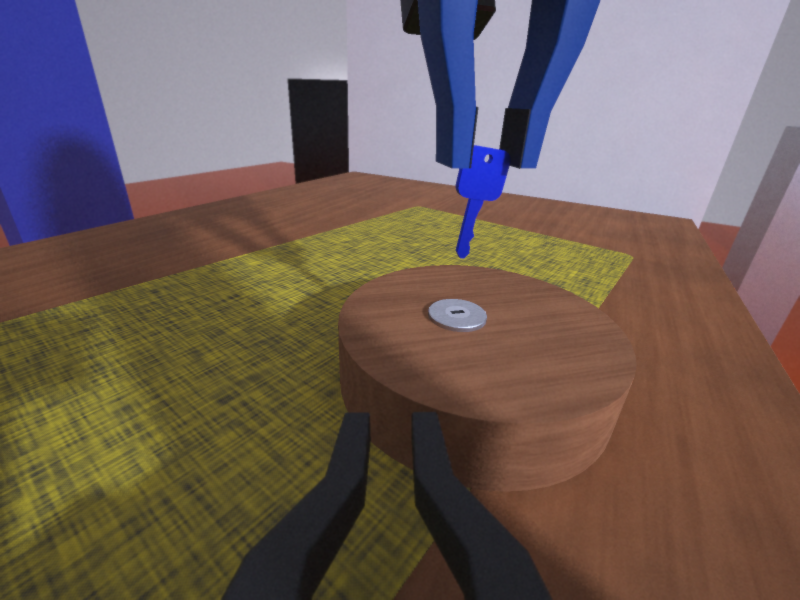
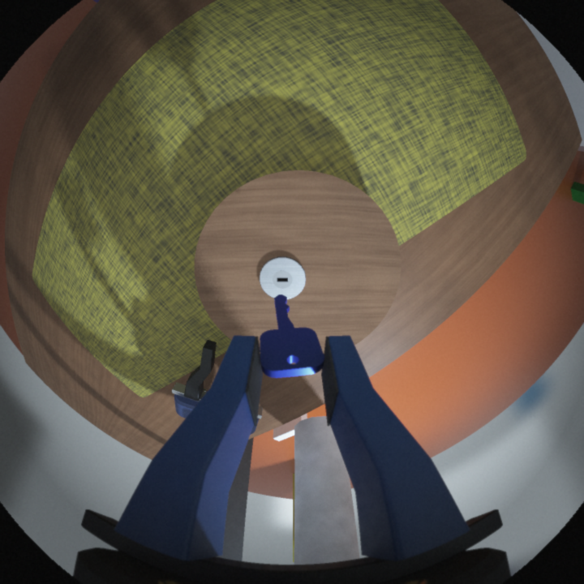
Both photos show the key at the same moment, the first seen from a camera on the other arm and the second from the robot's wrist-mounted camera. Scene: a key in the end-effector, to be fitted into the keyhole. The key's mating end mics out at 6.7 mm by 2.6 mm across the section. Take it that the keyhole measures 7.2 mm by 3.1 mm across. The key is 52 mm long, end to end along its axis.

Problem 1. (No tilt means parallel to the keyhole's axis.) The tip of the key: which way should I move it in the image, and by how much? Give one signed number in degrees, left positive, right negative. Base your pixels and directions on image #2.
-7.8°
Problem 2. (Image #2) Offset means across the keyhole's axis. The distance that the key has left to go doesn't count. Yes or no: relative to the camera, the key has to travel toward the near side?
No
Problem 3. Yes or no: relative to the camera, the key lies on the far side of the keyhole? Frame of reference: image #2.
No
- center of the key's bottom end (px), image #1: [461, 257]
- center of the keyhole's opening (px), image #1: [457, 312]
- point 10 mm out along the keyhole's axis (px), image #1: [459, 294]
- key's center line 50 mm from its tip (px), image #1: [488, 151]
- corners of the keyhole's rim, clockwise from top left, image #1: [450, 311], [462, 309], [465, 312], [452, 314]
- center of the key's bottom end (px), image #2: [280, 296]
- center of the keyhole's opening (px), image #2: [282, 279]
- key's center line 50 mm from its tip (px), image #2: [294, 369]
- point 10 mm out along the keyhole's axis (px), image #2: [281, 286]
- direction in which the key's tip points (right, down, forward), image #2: [-0.14, -0.48, 0.87]
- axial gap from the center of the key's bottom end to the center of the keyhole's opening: 28.7 mm
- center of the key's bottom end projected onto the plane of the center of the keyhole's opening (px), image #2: [282, 274]
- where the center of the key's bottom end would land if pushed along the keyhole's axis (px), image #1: [454, 308]
